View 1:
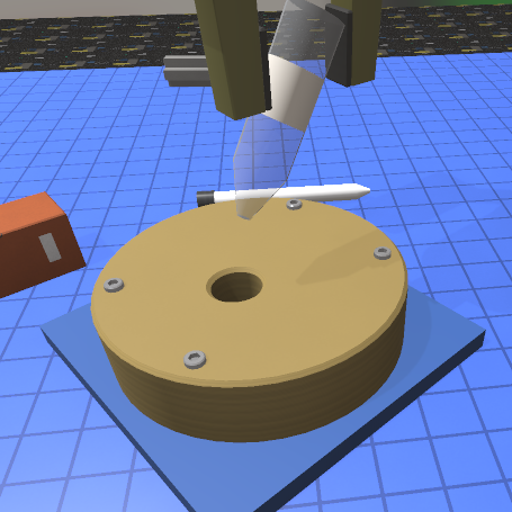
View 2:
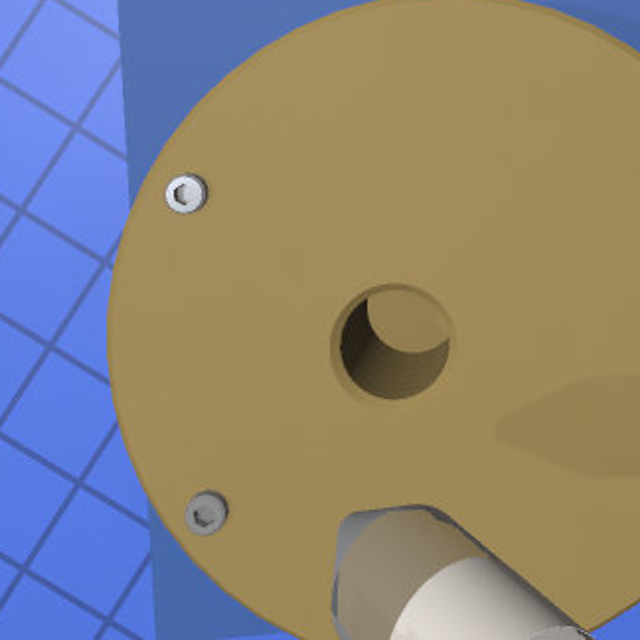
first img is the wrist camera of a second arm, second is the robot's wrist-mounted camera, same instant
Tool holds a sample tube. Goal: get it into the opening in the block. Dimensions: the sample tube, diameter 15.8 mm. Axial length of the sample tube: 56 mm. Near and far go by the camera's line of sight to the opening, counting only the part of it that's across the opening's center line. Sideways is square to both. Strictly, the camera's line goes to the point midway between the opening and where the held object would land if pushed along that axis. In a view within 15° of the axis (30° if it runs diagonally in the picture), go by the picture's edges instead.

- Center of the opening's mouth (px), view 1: [236, 283]
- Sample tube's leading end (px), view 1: [243, 217]
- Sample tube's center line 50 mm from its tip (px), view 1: [307, 37]
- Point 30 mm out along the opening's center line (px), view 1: [222, 203]
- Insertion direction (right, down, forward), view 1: [0.00, 0.74, 0.67]
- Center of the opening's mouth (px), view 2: [393, 347]
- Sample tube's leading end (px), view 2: [353, 528]
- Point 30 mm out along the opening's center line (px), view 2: [357, 421]
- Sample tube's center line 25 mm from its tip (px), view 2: [445, 628]
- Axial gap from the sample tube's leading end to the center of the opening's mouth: 31.1 mm
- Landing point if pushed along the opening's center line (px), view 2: [391, 428]
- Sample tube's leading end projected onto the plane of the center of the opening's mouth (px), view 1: [256, 301]
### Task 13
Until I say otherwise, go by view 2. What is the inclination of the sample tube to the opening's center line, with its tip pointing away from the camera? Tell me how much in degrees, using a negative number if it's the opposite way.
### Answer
15
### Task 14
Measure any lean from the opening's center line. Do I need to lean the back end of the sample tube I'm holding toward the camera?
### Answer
No.
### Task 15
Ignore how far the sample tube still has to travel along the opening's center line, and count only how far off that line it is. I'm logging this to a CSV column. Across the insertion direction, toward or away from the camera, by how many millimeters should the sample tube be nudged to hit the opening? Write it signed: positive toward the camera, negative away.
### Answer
11.7
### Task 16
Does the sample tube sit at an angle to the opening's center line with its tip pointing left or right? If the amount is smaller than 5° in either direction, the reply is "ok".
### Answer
Left
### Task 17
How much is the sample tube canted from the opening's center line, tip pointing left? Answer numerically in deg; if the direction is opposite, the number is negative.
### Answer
29
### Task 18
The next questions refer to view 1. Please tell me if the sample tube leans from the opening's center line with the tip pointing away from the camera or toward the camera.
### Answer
Toward
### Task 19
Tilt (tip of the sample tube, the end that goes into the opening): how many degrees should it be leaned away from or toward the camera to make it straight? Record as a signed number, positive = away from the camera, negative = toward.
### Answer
17°
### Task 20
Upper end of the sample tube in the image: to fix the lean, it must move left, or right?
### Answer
left
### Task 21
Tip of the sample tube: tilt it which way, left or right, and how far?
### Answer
28° to the right
